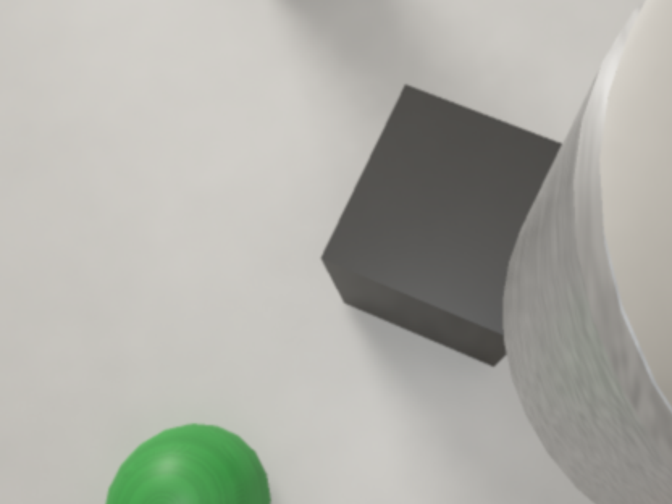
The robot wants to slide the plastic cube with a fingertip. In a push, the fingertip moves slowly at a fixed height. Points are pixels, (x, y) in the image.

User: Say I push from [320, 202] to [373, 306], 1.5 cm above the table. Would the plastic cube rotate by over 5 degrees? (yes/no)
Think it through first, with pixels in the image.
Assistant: In the image, it goes mostly down.
The center of mass is at [453, 238]. Projected to the push's height, it's at [450, 252].
The push's line passes left of the center of mass.
Pushing down, left of the center of mass, turns it counterclockwise.
Answer: yes
